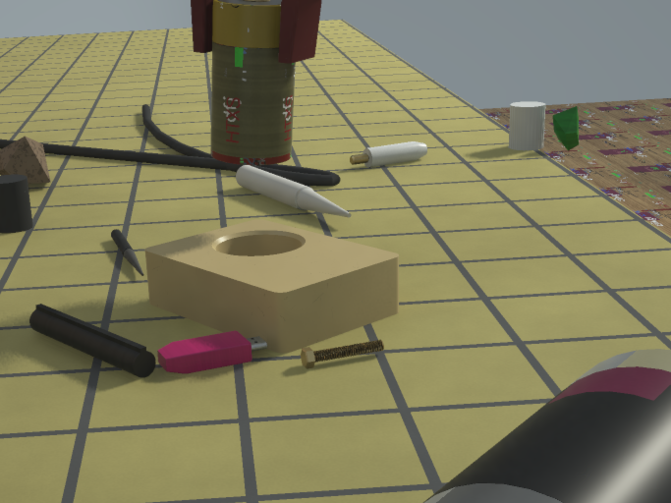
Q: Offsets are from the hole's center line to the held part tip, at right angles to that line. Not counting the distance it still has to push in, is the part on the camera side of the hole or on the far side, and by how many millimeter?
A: On the far side, 31.7 mm.

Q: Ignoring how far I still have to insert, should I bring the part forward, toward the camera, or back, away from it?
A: I should bring it forward.

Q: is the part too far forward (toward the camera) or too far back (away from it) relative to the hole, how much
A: too far back, 31.7 mm

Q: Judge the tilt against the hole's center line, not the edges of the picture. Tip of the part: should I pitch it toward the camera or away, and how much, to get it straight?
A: Toward, 2.2°

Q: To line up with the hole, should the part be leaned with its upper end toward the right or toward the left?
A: Its upper end should be leaned toward the left.

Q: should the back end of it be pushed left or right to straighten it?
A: left

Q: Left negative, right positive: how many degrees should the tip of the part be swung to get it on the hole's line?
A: 4.5°

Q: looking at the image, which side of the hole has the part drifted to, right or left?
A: left

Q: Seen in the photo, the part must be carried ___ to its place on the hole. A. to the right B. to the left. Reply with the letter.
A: A
